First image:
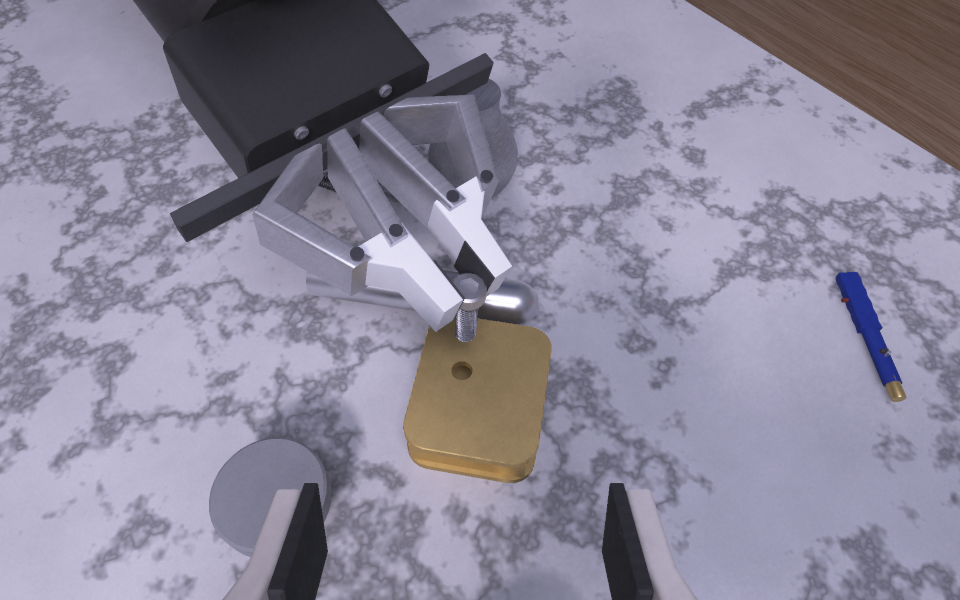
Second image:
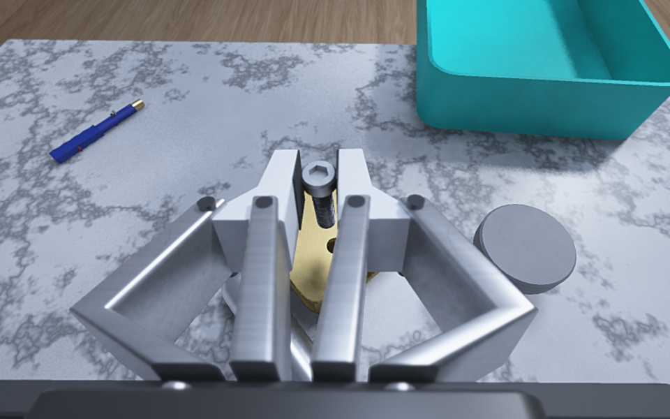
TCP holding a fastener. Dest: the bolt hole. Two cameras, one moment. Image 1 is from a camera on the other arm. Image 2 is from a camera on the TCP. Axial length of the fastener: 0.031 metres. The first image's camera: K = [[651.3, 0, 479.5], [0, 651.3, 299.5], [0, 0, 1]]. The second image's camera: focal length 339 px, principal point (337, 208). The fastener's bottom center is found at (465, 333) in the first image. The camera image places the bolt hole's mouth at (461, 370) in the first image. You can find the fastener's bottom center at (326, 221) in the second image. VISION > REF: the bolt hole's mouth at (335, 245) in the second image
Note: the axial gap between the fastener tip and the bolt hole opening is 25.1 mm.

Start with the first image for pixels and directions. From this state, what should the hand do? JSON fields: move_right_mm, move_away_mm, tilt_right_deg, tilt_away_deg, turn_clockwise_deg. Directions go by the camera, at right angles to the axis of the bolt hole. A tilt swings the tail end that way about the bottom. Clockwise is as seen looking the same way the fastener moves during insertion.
{"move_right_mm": -1.8, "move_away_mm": -2.3, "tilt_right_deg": -3, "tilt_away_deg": 0, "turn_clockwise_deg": 0}
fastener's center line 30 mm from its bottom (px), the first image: (468, 288)
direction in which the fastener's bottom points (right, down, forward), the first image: [-0.05, 0.56, 0.83]
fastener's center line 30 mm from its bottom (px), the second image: (318, 174)
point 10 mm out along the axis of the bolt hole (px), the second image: (334, 236)
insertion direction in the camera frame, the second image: [0.03, 0.52, 0.85]
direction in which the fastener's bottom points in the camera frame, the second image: [0.06, 0.55, 0.83]
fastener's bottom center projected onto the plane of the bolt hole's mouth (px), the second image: (329, 247)
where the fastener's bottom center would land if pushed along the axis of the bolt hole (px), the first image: (466, 365)
